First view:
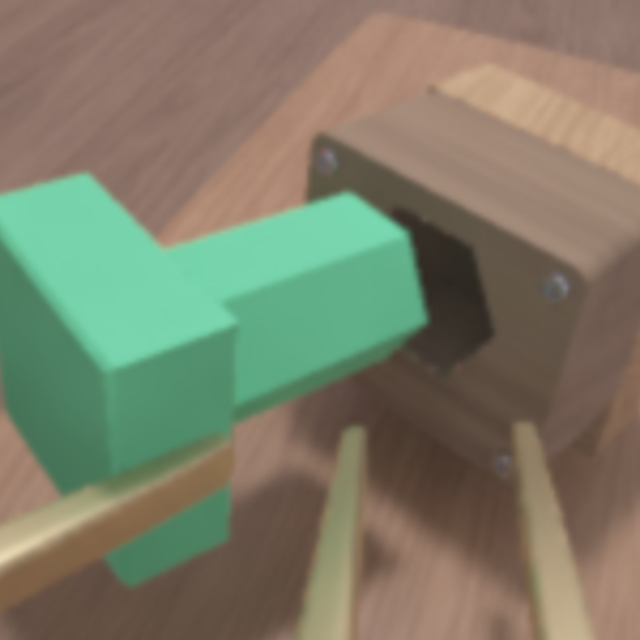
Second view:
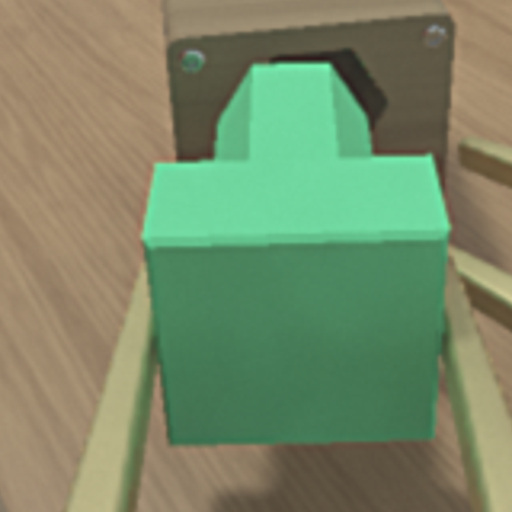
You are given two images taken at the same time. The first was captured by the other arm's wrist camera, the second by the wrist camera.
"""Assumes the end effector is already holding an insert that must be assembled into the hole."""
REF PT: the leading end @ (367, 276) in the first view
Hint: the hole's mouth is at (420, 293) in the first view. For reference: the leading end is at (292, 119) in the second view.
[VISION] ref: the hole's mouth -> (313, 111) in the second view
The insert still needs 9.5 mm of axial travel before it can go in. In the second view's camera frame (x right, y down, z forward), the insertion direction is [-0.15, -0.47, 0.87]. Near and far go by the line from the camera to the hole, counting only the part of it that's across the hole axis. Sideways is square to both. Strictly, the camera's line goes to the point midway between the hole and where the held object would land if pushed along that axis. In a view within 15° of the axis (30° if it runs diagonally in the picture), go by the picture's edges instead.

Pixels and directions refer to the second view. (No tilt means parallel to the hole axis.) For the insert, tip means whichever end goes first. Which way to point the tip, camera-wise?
Toward the camera.
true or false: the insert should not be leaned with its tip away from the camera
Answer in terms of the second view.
true
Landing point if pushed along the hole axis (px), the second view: (286, 97)
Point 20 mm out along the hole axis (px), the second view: (330, 161)
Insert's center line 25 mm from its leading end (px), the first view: (260, 317)
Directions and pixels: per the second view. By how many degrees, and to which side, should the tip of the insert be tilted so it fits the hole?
8° to the left
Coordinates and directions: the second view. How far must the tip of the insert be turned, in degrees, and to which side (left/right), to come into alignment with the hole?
8 degrees, left
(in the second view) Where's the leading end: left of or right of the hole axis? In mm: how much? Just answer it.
5 mm left
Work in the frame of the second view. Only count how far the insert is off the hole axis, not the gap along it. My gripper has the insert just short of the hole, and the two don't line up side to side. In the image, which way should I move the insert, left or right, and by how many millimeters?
Right, 5 mm
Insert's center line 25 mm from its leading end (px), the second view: (294, 189)
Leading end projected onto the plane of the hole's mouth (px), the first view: (399, 259)
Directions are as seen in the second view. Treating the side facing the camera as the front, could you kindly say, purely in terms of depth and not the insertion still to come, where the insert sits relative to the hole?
In front of it
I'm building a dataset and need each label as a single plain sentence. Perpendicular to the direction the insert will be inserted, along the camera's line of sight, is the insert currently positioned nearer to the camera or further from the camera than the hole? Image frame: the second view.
It is positioned nearer to the camera.
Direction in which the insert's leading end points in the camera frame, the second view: [-0.01, -0.47, 0.88]
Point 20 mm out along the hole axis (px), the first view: (352, 334)
